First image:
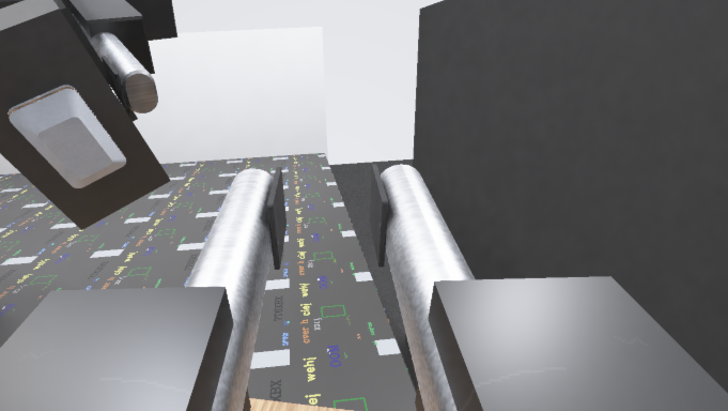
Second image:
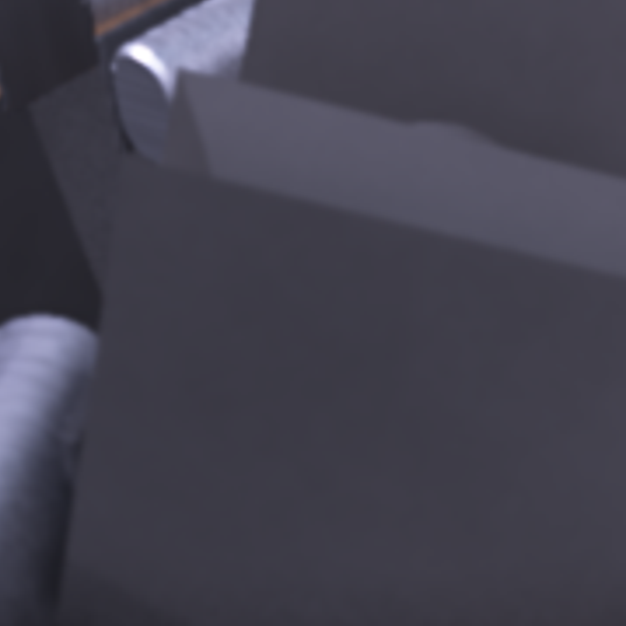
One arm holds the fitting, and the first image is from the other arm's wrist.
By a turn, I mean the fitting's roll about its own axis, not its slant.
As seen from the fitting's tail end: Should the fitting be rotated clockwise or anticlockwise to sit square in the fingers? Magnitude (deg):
anticlockwise, 16°
